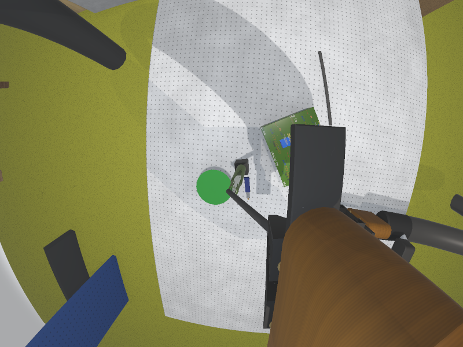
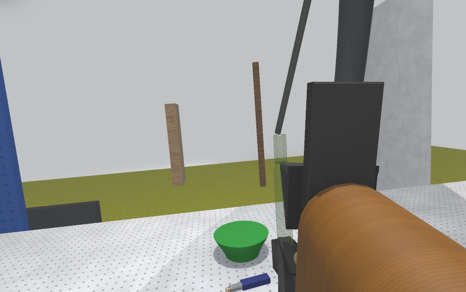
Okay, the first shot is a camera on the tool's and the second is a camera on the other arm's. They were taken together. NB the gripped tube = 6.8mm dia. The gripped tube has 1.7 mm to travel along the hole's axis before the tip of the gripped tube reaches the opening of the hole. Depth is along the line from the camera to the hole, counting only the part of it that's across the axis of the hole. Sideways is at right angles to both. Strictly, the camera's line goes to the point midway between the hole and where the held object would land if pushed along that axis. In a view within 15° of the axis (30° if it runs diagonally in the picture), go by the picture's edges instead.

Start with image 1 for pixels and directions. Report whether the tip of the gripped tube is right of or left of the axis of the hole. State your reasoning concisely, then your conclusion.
Tip at x=228, y=191, hole at x=233, y=191
Gap along the axis ≈ 1.7 mm
Pushed straight in, it lands at x=228, y=190
Its miss has a component of 4.1 px left
Scale that way ≈ 0.75 px/mm
Offset = 4.1 / 0.75 = 5.5 mm
Answer: Left
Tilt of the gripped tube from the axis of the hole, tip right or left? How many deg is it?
Left, 16°
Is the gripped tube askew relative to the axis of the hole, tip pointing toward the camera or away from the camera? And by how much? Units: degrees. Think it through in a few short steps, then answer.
Tip at x=228, y=191
50 mm back along its center line: x=238, y=200
If it were straight, that would be at x=222, y=206
The difference has a component of 10.6 px toward the camera
At about 0.83 px/mm, that's 10.6 / 0.83 = 12.8 mm
Its back end leans asin(12.8 / 50) = 15° that way, so its tip points away from the camera
Answer: Away, 15°
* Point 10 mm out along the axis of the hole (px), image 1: x=232, y=193
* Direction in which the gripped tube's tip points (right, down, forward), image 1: [-0.22, -0.11, 0.97]
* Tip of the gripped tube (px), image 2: x=277, y=133
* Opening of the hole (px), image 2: x=279, y=134
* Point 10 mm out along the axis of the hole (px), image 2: x=279, y=125
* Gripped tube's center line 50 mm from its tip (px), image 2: x=287, y=89
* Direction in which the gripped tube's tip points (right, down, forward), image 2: [-0.14, 0.90, 0.42]
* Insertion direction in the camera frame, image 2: [0.07, 0.99, 0.11]
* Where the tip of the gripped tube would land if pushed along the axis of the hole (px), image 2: x=277, y=134
